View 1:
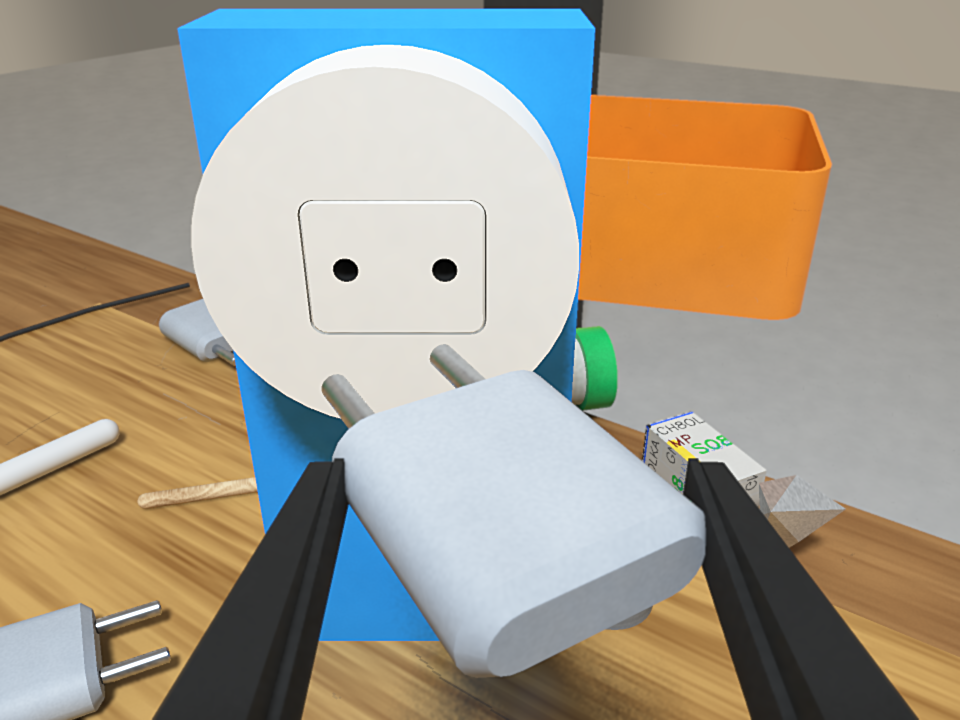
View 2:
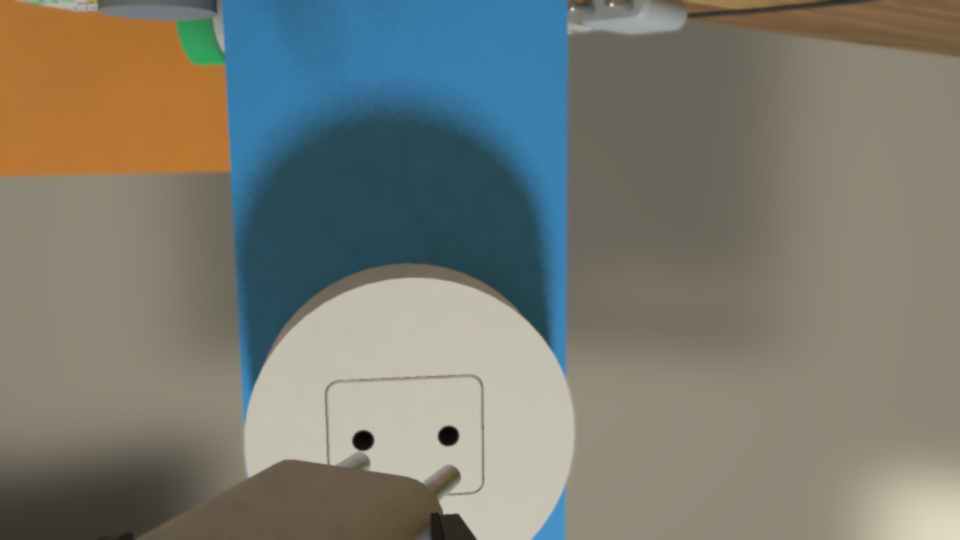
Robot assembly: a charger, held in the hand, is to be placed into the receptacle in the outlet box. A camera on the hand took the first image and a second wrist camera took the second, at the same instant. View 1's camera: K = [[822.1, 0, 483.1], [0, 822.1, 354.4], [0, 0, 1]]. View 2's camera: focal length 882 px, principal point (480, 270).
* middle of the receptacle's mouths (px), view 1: (395, 270)
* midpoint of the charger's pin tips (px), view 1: (388, 369)
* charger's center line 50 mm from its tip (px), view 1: (565, 561)
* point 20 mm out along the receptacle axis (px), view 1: (384, 317)
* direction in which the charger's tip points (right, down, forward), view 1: [-0.50, -0.44, 0.74]
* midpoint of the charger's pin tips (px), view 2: (405, 468)
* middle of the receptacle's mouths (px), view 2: (406, 438)
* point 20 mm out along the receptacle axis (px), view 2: (410, 471)
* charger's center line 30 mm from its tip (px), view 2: (317, 531)
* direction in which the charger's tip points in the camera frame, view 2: [0.39, -0.13, 0.91]
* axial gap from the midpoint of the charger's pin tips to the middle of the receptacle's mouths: 2.96 cm
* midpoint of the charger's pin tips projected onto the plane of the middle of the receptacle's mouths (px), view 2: (399, 419)
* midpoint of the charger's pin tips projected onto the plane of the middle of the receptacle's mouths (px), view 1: (403, 291)
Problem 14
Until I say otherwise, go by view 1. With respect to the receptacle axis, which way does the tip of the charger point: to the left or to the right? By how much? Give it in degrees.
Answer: left, 30 degrees
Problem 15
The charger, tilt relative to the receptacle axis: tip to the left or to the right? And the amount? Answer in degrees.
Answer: left, 30 degrees
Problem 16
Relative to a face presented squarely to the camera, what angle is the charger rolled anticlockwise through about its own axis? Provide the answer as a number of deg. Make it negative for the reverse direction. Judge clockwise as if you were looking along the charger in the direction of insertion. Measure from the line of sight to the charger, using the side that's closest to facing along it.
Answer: -32
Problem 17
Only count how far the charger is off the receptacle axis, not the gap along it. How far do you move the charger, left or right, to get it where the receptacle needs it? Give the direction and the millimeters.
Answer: 2.4 mm left
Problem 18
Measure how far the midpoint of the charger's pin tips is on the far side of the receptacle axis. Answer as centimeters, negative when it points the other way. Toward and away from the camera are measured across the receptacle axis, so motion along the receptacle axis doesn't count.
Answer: 0.40
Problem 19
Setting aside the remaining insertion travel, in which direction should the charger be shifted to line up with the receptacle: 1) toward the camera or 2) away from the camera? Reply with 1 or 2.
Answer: 1
